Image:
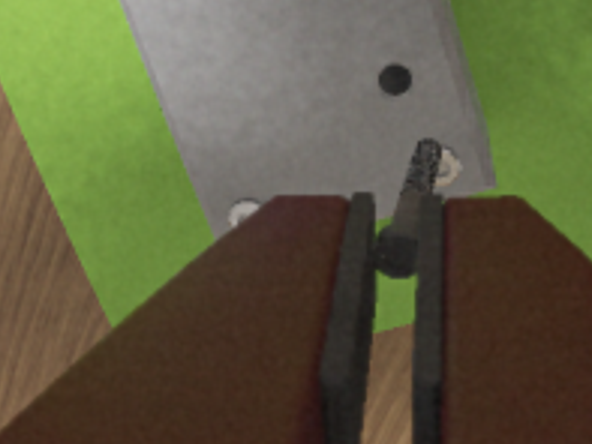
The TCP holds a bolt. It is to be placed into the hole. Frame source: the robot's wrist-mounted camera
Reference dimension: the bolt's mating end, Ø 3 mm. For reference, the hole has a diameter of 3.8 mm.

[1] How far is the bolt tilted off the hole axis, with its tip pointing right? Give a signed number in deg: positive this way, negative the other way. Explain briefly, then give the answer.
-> Tip at (428, 150)
20 mm back along its center line: (404, 233)
If it were straight, that would be at (433, 241)
The difference has a component of 28.7 px left
At about 11.25 px/mm, that's 28.7 / 11.25 = 2.6 mm
Its tail end leans asin(2.6 / 20) = 7° that way, so its tip points right
Answer: 7

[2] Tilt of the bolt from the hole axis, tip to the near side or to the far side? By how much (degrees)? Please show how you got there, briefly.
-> Tip at (428, 150)
20 mm back along its center line: (404, 233)
If it were straight, that would be at (433, 241)
The difference has a component of 7.8 px to the near side
At about 9.88 px/mm, that's 7.8 / 9.88 = 0.8 mm
Its tail end leans asin(0.8 / 20) = 2° that way, so its tip points to the far side
Answer: far side, 2°

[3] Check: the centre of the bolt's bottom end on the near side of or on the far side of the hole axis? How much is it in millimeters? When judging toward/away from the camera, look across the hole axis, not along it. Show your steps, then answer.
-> Tip at (428, 150), hole at (395, 81)
Gap along the axis ≈ 11.1 mm
Pushed straight in, it lands at (427, 111)
Its miss has a component of 29.9 px to the far side
Scale that way ≈ 8.27 px/mm
Offset = 29.9 / 8.27 = 3.6 mm
Answer: far side, 3.6 mm

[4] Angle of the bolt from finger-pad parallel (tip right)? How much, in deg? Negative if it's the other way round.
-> 5
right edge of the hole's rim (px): (412, 81)
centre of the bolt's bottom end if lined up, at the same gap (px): (394, 119)
